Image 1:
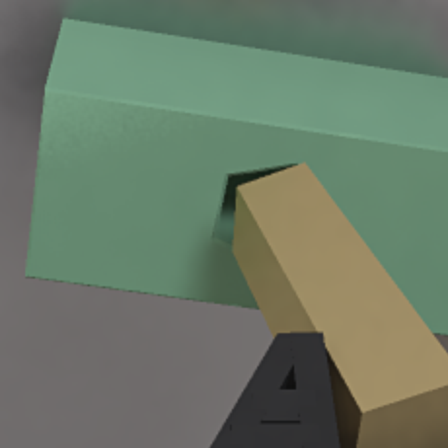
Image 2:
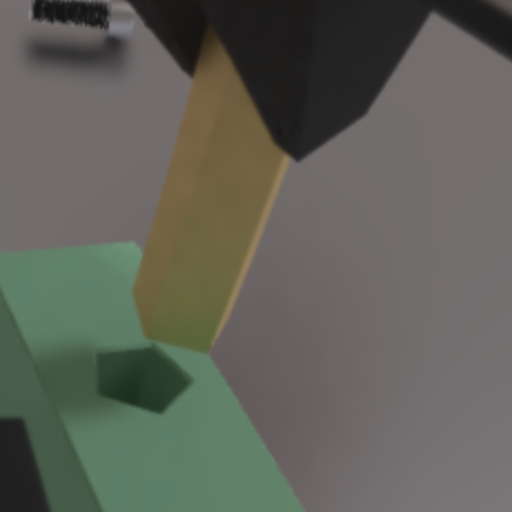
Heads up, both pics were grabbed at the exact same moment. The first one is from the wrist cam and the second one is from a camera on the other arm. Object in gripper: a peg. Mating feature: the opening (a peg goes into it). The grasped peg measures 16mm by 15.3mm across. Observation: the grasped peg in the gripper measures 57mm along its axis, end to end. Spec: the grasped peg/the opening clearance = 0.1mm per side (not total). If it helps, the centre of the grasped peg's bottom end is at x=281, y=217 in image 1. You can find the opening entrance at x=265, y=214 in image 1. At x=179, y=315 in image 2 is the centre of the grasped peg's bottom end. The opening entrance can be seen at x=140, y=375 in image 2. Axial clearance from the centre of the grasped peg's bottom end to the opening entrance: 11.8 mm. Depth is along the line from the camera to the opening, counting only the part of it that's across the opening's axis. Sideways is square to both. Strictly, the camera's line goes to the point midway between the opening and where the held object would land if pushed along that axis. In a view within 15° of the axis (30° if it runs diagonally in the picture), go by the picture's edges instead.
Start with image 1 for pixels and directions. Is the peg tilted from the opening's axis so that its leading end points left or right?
left
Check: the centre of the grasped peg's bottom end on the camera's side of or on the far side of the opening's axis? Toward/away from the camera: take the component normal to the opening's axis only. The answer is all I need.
camera's side
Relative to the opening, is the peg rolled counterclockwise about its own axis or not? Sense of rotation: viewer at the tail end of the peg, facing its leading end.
yes
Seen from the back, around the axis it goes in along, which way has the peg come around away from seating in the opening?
Counterclockwise
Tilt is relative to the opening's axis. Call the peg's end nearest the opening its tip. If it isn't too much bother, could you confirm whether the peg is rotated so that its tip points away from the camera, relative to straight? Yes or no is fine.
No
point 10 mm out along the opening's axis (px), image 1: x=272, y=240
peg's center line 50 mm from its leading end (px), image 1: x=400, y=411
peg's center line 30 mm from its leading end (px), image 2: x=232, y=162
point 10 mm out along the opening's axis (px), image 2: x=152, y=327
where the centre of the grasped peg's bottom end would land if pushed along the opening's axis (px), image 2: x=164, y=371
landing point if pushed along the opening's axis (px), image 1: x=271, y=188
